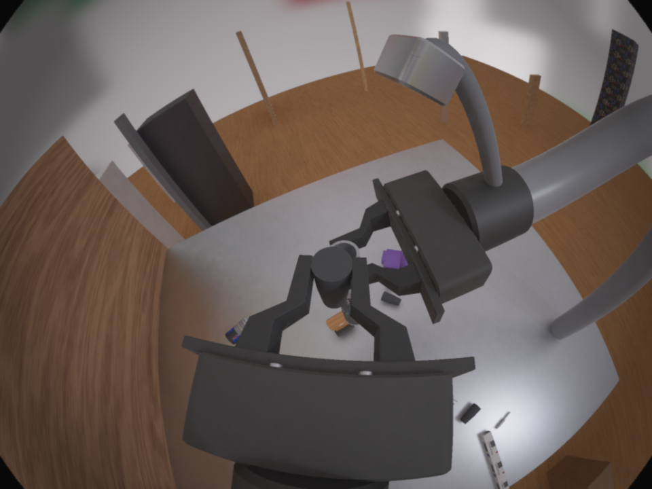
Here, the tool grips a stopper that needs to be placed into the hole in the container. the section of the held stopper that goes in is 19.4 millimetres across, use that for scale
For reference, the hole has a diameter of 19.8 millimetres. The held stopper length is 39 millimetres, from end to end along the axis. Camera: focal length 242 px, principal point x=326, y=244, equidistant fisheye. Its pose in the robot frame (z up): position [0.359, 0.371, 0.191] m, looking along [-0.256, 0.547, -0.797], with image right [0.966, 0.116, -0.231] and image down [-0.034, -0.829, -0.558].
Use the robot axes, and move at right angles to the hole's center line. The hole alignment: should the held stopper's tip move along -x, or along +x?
+x
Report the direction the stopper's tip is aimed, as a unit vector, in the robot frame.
[-0.17, -0.07, -0.98]
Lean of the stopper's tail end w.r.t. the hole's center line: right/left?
right
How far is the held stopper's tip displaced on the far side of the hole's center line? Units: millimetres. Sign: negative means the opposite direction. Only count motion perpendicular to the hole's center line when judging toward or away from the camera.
-32.3
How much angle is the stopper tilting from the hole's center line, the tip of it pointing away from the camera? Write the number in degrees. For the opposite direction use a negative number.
0
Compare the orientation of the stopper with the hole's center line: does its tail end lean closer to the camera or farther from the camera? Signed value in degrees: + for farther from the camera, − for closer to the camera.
0
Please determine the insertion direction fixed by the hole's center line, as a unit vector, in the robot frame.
[-0.05, -0.03, -1.00]
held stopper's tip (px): x=334, y=297
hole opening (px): x=342, y=254
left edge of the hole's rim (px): x=329, y=257
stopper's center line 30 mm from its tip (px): x=332, y=272
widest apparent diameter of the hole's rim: 28 px
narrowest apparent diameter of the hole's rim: 23 px
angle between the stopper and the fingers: 90°
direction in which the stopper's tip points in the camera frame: [0.06, 0.61, 0.79]
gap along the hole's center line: 3.7 mm
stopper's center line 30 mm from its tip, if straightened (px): x=325, y=274
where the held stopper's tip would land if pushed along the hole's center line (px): x=335, y=299
